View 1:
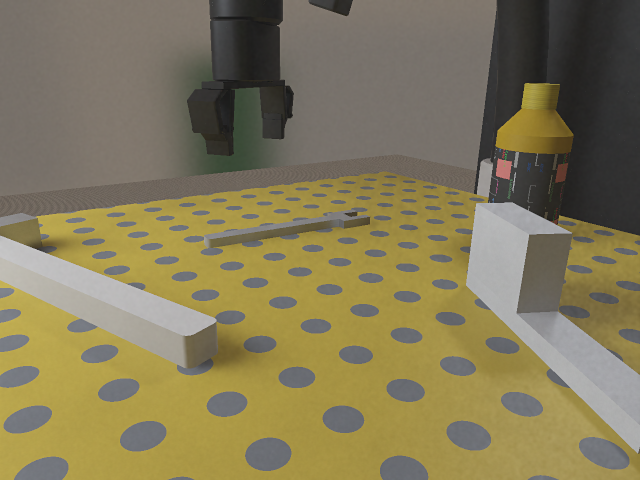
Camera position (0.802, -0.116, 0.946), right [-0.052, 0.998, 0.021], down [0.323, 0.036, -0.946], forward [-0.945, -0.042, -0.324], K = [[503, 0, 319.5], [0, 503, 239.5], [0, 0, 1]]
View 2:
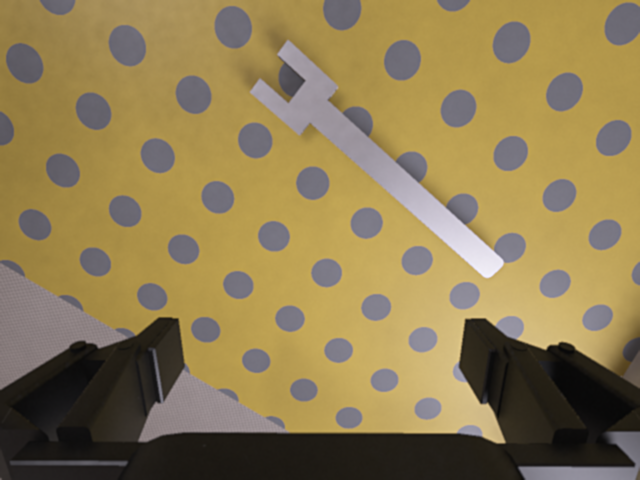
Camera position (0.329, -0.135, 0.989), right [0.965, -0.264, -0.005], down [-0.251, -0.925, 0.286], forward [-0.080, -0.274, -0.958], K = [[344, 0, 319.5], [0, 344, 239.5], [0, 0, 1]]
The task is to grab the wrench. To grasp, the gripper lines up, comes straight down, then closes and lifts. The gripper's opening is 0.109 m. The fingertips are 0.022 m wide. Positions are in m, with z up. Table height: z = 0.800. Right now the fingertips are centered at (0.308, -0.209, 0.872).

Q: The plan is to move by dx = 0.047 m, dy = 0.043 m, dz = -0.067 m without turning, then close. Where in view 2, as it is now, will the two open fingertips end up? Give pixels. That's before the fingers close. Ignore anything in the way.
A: (283, 182) and (488, 183)

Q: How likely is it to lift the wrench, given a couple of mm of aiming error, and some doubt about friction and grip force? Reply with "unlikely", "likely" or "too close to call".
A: likely

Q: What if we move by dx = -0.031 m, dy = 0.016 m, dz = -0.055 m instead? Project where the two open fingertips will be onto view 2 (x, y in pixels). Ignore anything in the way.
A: (156, 272) and (358, 272)

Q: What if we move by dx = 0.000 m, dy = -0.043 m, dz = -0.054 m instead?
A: (246, 350) and (435, 351)

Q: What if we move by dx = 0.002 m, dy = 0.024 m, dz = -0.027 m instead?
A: (189, 262) and (433, 262)

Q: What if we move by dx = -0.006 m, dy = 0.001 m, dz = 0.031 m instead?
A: (123, 402) and (481, 403)

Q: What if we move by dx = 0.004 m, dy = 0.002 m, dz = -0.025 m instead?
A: (208, 306) and (447, 306)

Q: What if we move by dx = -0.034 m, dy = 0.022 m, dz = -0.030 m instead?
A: (120, 281) and (354, 282)

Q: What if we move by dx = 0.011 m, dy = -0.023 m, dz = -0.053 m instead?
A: (252, 318) and (450, 318)

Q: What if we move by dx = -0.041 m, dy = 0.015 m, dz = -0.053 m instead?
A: (138, 279) and (341, 280)
